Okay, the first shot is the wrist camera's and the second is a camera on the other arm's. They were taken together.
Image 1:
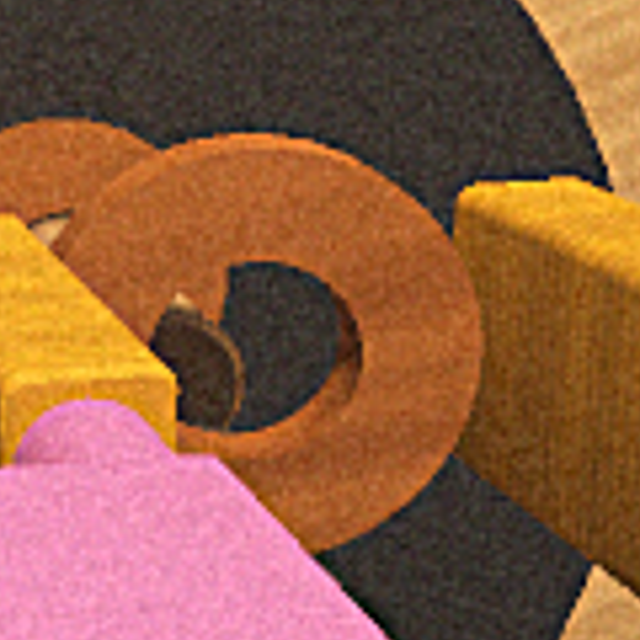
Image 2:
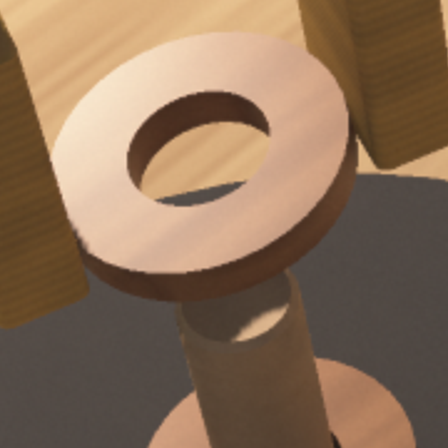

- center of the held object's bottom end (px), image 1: (235, 339)
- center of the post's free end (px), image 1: (166, 390)
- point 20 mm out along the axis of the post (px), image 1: (258, 486)
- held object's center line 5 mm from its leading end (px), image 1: (253, 361)
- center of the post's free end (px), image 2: (236, 297)
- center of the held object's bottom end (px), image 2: (211, 178)
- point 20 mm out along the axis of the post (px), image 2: (204, 168)
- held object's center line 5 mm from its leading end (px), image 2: (198, 148)
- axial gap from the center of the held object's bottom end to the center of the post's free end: 10 mm
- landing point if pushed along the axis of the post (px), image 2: (226, 242)
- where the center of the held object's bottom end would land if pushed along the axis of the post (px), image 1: (189, 300)

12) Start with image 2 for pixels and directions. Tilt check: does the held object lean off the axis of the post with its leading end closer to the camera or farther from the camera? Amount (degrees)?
1.3° farther

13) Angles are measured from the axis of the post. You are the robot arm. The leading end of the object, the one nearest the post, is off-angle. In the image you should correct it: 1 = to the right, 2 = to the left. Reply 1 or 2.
2

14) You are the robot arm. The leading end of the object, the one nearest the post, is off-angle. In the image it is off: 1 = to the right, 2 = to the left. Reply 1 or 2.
1

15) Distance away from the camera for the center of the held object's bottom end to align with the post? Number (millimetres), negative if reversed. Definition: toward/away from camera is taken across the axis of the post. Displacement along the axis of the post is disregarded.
-7

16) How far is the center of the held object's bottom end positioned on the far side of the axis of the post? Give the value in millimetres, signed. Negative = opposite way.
7
